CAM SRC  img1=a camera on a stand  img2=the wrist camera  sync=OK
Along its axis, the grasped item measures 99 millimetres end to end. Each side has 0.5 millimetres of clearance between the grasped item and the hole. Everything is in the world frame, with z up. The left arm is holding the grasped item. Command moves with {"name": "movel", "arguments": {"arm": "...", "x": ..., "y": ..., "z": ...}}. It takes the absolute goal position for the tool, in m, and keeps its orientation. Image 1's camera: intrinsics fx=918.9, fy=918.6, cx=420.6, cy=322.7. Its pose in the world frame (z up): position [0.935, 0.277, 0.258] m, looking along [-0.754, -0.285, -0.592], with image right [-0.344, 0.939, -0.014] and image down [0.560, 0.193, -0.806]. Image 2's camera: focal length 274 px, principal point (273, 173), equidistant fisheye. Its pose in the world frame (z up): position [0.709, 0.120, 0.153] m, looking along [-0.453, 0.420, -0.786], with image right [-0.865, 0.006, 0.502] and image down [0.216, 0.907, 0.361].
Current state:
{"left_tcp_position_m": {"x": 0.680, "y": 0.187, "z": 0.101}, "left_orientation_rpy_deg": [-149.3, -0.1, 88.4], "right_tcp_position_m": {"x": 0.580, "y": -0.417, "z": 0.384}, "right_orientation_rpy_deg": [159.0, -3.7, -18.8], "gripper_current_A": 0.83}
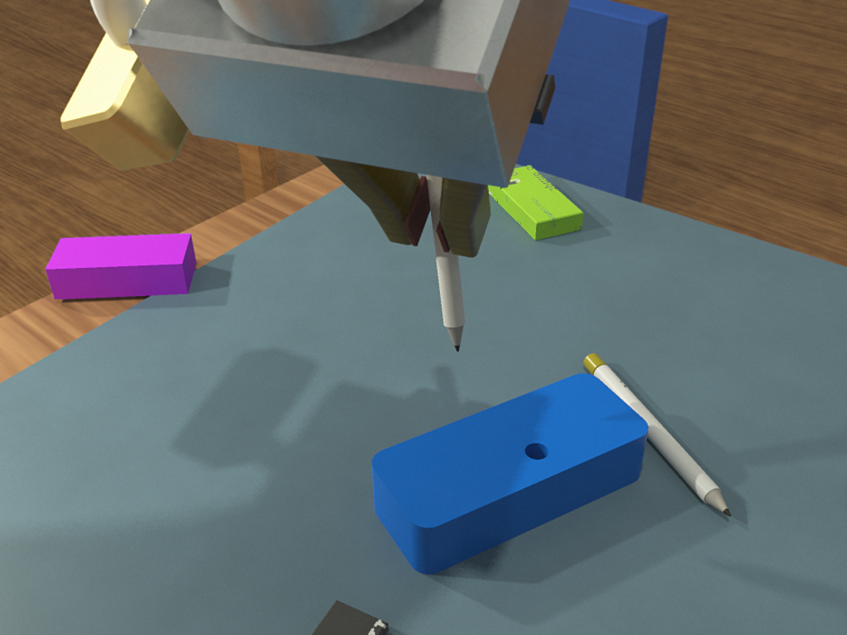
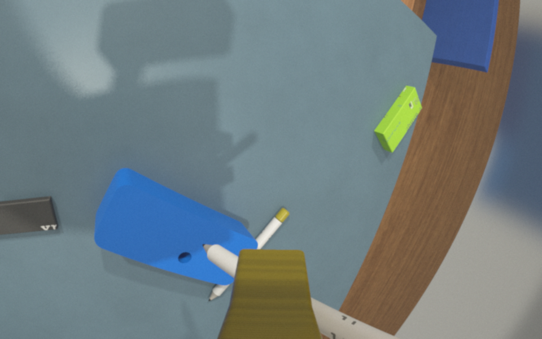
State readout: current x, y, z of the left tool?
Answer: {"x": 0.680, "y": 0.187, "z": 0.101}

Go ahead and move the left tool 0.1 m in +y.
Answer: {"name": "movel", "arguments": {"arm": "left", "x": 0.680, "y": 0.287, "z": 0.101}}

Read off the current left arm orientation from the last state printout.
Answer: [-149.3, -0.1, 88.4]
